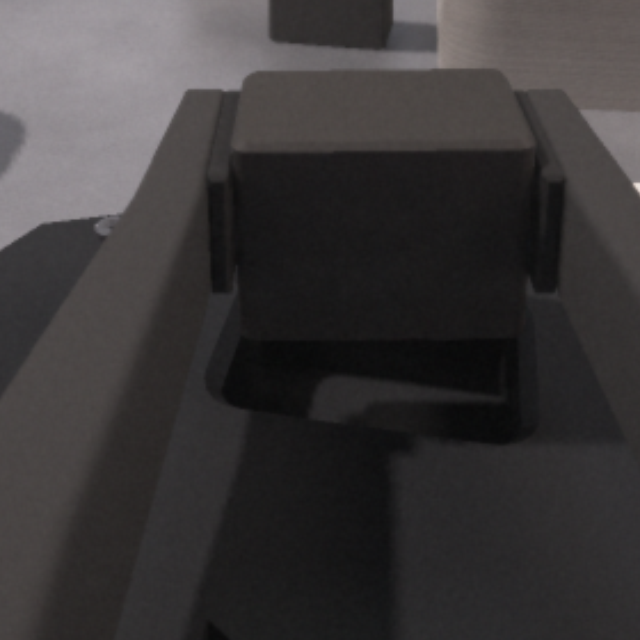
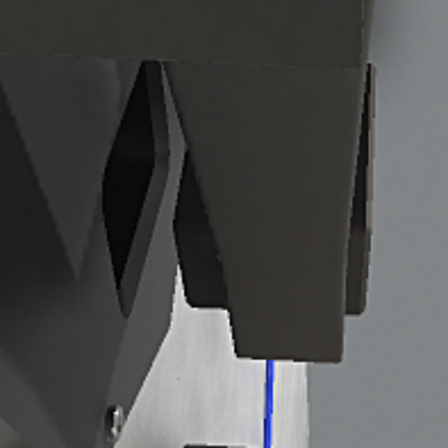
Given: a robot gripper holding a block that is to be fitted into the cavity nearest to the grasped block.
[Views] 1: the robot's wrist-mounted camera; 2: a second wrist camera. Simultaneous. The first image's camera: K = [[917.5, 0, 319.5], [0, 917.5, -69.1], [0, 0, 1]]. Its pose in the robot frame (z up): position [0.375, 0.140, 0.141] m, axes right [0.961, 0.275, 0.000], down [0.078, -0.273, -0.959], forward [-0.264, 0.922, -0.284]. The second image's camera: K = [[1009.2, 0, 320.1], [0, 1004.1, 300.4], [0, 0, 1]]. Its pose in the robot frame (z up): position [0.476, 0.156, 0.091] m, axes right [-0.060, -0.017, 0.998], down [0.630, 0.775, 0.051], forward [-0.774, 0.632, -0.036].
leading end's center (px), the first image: [377, 288]
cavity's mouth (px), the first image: [375, 344]
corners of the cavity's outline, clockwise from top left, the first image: [259, 272], [517, 302], [523, 434], [214, 391]
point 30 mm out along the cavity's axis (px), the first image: [380, 127]
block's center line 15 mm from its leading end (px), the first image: [378, 180]
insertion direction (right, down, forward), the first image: [0.00, 0.96, 0.28]
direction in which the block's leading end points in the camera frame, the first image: [0.01, 0.96, 0.27]
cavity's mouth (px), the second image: [140, 173]
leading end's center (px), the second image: [193, 180]
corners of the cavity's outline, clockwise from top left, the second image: [154, 40], [169, 160], [126, 314], [103, 190]
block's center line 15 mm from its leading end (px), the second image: [299, 185]
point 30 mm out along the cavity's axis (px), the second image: [352, 182]
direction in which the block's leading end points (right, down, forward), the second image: [-1.00, -0.05, 0.02]
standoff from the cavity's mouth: 7.5 mm
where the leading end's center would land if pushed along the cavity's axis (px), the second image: [141, 177]
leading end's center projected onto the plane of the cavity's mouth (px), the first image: [376, 339]
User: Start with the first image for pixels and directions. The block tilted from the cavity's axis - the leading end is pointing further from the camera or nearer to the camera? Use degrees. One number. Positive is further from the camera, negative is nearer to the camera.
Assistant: -0.5
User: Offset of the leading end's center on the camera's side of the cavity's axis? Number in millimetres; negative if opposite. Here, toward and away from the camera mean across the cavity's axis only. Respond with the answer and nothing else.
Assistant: -0.9
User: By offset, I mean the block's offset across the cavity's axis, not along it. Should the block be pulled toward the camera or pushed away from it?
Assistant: pulled
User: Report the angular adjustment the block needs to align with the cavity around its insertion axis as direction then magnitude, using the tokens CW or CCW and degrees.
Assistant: CW 10.1
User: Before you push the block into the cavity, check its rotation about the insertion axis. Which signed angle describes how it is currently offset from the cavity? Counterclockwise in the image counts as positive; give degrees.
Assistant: +10.1°
